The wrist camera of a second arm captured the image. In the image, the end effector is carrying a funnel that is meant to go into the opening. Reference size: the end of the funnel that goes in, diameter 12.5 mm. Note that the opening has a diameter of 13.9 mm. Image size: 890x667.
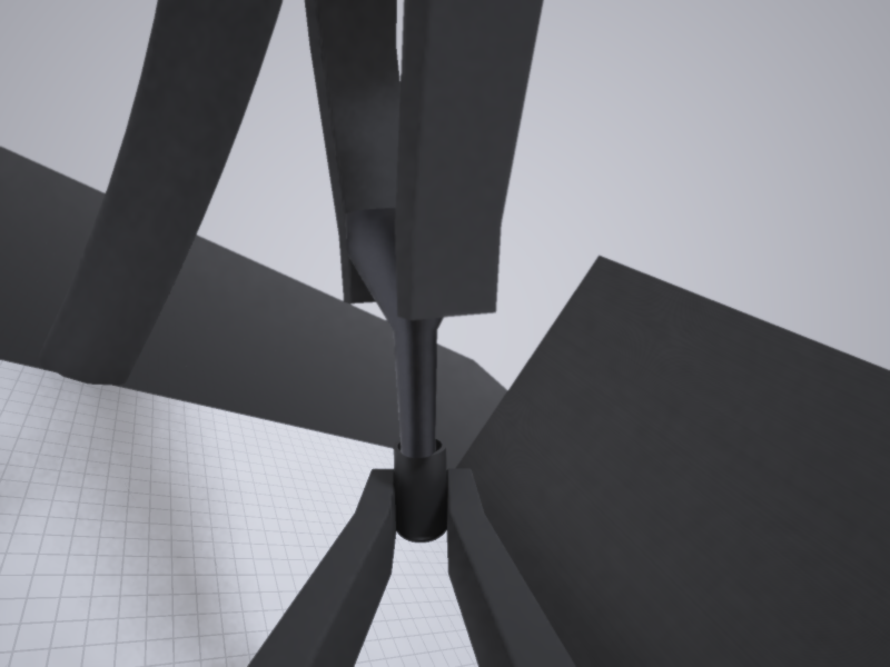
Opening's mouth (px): (419, 445)
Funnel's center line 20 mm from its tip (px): (416, 384)
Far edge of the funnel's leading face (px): (418, 443)
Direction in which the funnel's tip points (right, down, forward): [0.02, 0.99, 0.16]
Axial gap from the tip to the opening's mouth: 2.0 mm
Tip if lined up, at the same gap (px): (419, 439)
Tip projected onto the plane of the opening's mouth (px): (418, 457)
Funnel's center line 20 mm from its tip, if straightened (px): (416, 384)
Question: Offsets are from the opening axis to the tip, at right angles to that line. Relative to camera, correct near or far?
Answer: Far
